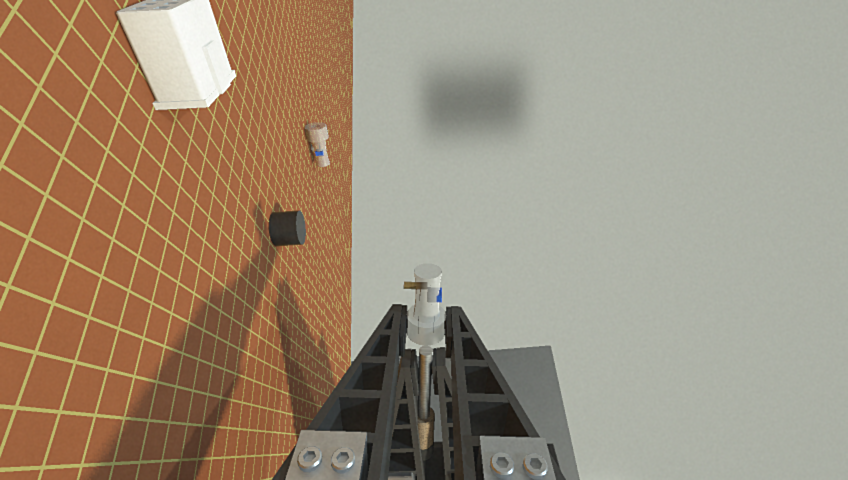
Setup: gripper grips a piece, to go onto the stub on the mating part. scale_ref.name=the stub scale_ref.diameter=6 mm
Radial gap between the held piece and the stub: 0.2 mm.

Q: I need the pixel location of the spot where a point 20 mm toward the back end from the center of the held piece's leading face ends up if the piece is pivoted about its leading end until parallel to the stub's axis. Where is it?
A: (427, 293)

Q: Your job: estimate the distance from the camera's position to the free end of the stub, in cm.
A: 18.1 cm

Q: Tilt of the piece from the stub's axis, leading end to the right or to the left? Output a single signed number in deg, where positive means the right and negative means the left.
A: 0

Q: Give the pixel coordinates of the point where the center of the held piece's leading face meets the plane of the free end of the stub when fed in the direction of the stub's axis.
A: (425, 354)

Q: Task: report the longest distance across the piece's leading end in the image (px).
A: 38 px

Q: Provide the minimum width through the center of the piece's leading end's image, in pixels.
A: 26 px

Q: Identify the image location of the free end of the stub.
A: (425, 350)

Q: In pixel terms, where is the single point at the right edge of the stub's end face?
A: (432, 350)

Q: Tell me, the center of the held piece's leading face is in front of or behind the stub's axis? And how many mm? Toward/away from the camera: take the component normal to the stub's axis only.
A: in front, 2.7 mm

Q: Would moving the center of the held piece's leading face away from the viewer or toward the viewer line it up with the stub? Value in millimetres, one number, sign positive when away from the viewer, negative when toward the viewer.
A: 2.7

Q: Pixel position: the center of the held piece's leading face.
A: (425, 332)

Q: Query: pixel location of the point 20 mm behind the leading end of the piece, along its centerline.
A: (427, 293)

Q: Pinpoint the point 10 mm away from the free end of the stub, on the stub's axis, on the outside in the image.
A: (426, 332)
